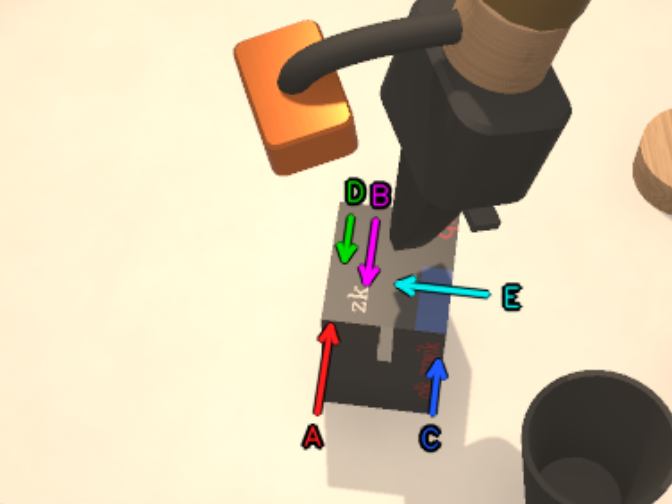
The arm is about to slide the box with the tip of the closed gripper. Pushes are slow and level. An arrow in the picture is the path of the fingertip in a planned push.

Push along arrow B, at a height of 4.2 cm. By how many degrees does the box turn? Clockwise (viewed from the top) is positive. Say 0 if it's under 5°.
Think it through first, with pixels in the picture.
The push goes from [375, 220] to [366, 282].
In the picture, it goes mostly down.
The center of mass is at [388, 312]. Projected to the push's height, it's at [388, 318].
The push's line passes left of the center of mass.
Pushing down, left of the center of mass, turns it counterclockwise.
Answer: -8
